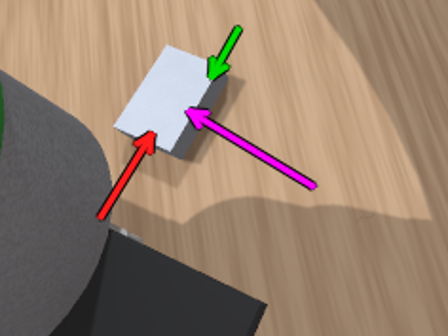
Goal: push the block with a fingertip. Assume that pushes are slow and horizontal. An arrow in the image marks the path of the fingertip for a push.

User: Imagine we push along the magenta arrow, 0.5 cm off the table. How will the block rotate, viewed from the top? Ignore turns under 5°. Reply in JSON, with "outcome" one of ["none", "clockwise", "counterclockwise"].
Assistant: {"outcome": "none"}
